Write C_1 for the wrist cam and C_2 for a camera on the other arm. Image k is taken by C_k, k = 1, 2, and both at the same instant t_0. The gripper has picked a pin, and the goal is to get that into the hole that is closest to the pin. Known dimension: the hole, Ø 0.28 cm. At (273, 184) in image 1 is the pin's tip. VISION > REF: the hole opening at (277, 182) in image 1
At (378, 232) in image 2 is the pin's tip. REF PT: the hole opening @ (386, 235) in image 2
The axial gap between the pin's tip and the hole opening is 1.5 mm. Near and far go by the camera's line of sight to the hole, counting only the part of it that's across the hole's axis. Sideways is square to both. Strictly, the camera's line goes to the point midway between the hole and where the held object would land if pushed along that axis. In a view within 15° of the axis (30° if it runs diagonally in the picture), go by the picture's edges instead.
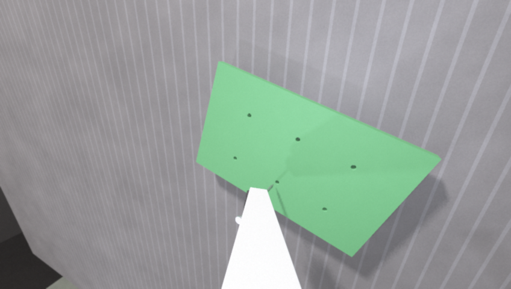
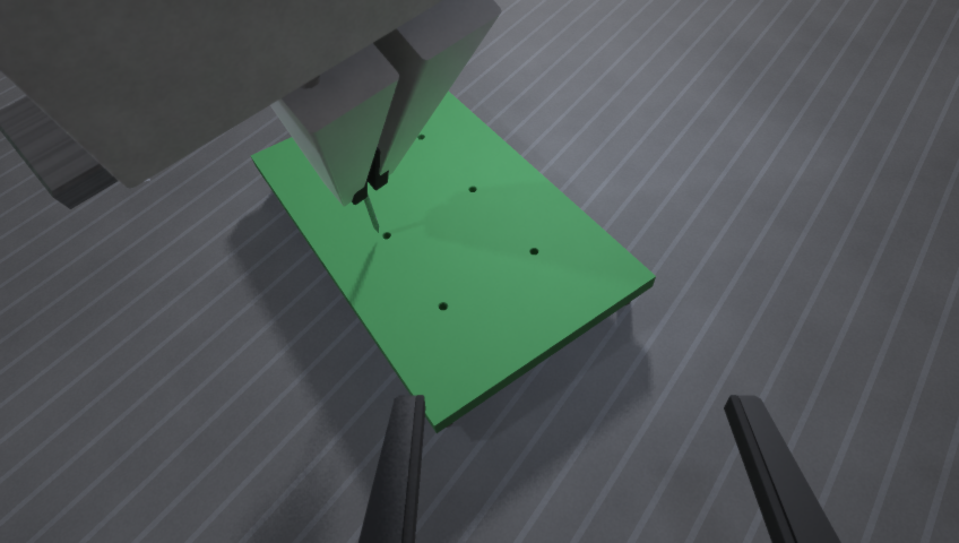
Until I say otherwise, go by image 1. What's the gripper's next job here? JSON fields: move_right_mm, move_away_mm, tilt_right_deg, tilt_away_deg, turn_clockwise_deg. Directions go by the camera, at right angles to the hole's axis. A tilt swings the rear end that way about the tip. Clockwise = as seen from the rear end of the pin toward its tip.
{"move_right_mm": 1.3, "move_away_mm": -2.1, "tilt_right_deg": 5, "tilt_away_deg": -1, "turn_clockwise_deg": 0}
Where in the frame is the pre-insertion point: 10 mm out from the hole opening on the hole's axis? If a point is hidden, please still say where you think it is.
(272, 189)
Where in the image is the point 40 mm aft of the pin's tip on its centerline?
(242, 216)
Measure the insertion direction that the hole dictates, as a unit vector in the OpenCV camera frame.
[0.42, -0.32, 0.85]
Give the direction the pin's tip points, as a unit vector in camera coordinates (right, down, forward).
[0.49, -0.28, 0.82]
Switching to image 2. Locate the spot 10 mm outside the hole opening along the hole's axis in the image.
(380, 216)
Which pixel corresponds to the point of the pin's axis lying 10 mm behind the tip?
(371, 211)
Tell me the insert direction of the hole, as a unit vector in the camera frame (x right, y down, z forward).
[0.05, 0.59, 0.81]
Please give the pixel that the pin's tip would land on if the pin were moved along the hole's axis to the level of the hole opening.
(379, 235)
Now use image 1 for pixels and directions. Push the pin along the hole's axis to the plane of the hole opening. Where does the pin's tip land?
(274, 183)
